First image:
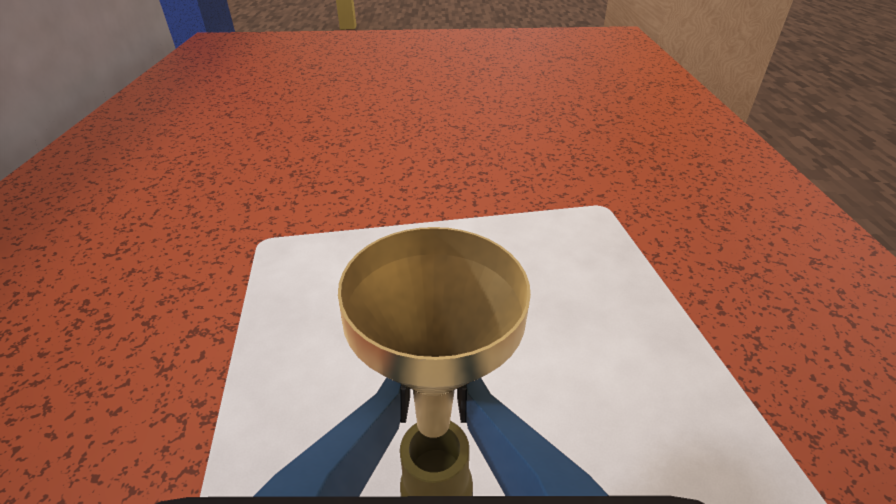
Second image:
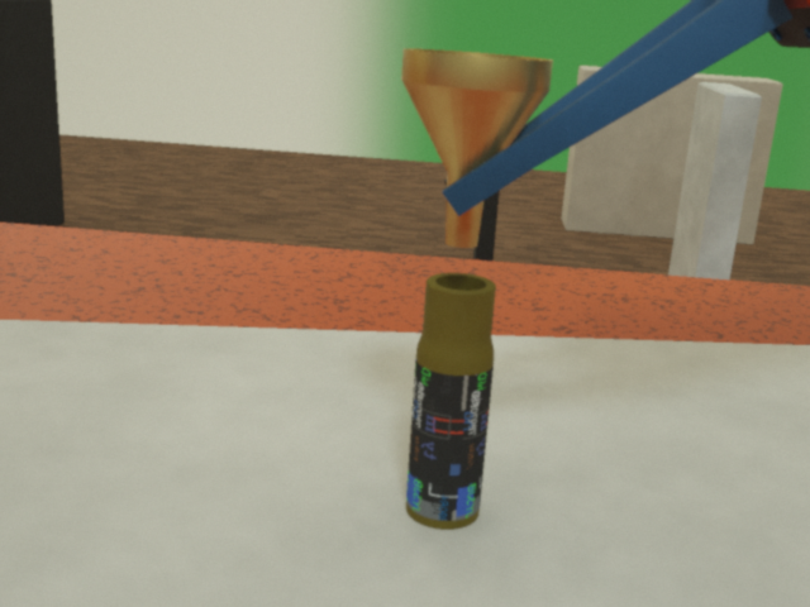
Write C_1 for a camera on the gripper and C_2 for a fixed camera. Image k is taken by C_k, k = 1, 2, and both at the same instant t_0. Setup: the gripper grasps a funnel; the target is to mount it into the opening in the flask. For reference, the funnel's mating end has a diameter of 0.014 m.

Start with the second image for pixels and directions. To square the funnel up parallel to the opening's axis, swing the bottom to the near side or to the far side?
Far side
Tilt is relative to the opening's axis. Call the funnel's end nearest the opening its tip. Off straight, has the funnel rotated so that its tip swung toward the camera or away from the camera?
Toward the camera
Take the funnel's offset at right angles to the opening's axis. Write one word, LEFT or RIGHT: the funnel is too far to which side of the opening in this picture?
LEFT
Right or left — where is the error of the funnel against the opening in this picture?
Left
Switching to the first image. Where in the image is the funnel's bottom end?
(433, 422)
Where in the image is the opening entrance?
(434, 447)
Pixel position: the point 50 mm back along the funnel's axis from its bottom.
(434, 322)
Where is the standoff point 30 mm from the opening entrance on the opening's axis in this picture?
(432, 398)
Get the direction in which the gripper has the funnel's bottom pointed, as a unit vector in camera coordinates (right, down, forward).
[-0.02, 0.78, 0.63]
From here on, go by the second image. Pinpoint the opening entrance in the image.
(461, 282)
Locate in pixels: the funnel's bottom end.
(461, 244)
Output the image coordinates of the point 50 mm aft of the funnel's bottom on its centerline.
(473, 100)
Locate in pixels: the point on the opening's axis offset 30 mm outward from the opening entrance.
(467, 200)
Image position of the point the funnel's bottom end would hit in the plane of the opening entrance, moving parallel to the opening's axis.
(458, 282)
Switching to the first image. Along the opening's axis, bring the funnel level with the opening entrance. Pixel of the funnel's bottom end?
(434, 444)
